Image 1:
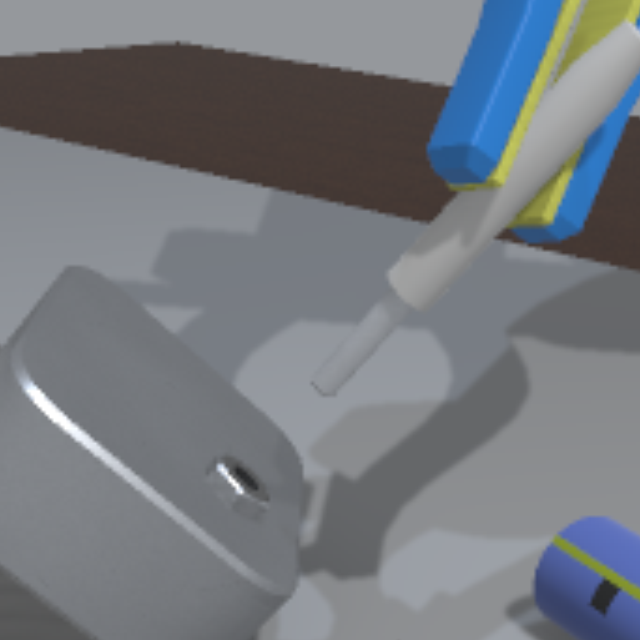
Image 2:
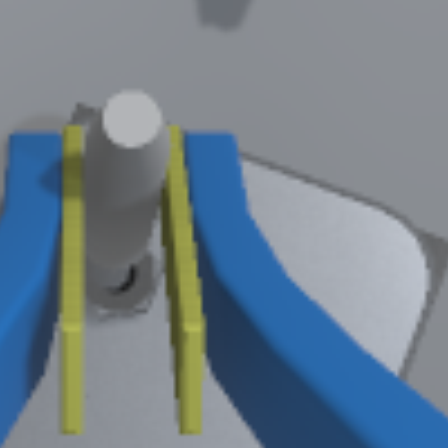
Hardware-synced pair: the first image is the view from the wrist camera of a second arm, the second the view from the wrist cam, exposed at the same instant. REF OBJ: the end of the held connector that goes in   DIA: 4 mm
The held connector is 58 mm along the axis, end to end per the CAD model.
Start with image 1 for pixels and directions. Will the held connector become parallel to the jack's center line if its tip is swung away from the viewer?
No
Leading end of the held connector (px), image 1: (320, 388)
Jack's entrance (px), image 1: (245, 478)
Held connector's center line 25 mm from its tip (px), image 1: (444, 251)
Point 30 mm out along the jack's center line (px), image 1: (394, 319)
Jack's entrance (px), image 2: (117, 273)
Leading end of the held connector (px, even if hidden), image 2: (109, 272)
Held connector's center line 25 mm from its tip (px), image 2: (117, 217)
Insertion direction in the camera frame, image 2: [0.08, 0.13, 0.99]
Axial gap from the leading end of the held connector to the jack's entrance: 16.2 mm
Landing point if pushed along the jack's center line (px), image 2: (118, 285)
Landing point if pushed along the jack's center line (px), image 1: (242, 472)
